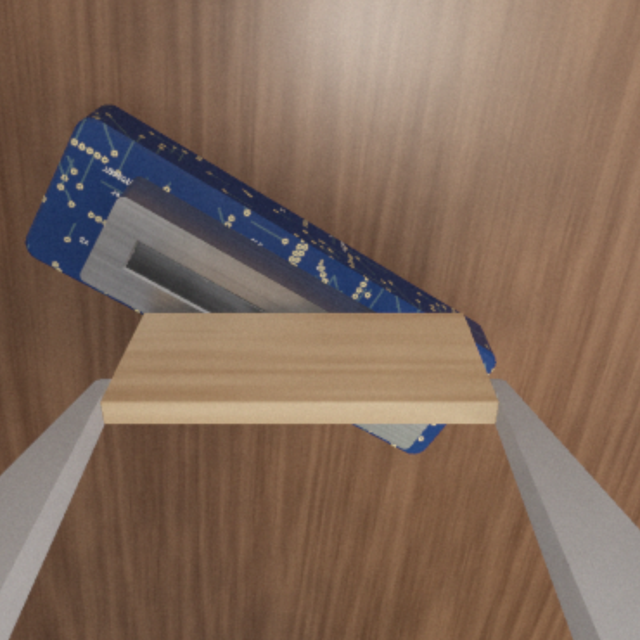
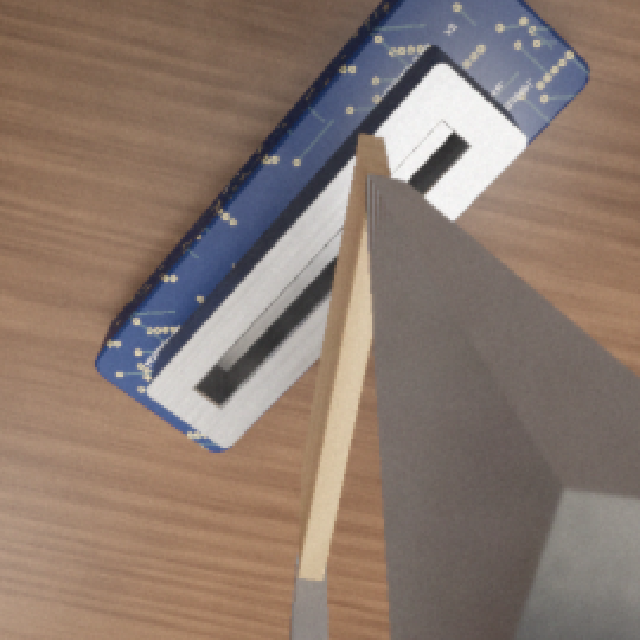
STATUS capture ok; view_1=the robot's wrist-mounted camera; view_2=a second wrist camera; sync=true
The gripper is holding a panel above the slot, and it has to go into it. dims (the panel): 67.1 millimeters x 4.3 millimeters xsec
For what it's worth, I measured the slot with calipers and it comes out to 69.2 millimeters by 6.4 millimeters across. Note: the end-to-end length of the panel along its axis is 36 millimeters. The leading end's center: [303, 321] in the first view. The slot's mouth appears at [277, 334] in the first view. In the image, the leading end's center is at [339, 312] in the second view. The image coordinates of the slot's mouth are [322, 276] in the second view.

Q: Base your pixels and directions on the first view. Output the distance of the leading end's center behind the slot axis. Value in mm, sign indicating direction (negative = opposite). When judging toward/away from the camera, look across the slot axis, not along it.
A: -4.6
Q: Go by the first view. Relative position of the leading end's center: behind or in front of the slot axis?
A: in front
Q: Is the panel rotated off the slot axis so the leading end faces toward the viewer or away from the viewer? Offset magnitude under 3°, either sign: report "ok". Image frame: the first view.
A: ok
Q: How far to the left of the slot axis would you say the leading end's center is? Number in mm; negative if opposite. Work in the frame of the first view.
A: -5.5
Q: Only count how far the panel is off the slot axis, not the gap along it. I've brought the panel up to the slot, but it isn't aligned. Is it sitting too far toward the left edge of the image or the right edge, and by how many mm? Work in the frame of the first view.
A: The right edge, 5.5 mm
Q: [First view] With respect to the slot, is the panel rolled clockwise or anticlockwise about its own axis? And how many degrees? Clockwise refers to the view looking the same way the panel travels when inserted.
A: 32° anticlockwise
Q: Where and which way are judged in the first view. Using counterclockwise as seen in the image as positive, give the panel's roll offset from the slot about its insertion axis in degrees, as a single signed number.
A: 32
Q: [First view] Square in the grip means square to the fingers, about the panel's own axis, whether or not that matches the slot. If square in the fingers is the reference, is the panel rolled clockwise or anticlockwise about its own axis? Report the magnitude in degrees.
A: 0°
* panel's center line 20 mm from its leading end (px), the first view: [301, 368]
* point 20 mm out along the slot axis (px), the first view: [272, 381]
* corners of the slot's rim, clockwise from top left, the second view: [442, 122], [469, 146], [220, 407], [194, 388]
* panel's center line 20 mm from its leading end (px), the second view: [341, 364]
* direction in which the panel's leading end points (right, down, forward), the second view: [0.05, -0.48, 0.88]
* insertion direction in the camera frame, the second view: [0.05, -0.49, 0.87]
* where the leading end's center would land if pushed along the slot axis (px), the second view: [339, 307]
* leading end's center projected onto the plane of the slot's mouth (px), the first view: [303, 317]
